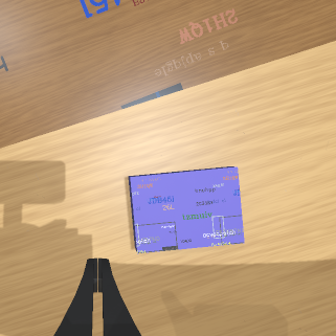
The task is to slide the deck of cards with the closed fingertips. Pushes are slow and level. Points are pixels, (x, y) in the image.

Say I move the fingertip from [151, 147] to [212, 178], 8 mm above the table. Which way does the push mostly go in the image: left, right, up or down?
right

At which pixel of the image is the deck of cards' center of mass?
[184, 208]

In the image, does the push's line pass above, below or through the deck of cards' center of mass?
Above it

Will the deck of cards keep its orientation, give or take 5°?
No
